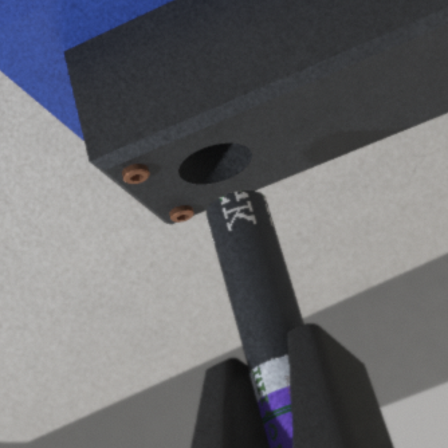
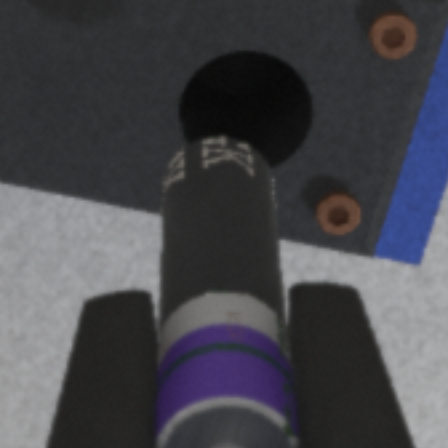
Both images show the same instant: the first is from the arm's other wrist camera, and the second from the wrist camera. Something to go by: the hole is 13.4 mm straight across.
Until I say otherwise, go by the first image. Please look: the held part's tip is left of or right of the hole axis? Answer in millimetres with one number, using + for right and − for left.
1.4

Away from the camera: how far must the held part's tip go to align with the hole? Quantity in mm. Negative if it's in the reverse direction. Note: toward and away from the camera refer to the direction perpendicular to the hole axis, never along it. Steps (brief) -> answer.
The first image: tip at (235, 204), hole at (215, 164)
The second image: tip at (217, 185), hole at (245, 113)
Let g be the gap along the axis, d the offset away from the first image's camera, and s the offset to the right in the first image
s ≈ 1.4 mm
In the first image it looks 7.3 mm out along the axis: 0.88 g + 0.48 d = 7.3
In the second image it looks 6.6 mm out along the axis: 0.41 g - 0.78 d - 0.47 s = 6.6
Solving: g = 10.4 mm, d = -3.8 mm
Final answer: 3.8
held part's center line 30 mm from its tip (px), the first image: (284, 371)
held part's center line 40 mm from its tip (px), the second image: (226, 429)
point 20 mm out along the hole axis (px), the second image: (252, 205)
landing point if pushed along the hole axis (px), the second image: (216, 138)
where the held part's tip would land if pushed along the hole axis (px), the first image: (220, 151)
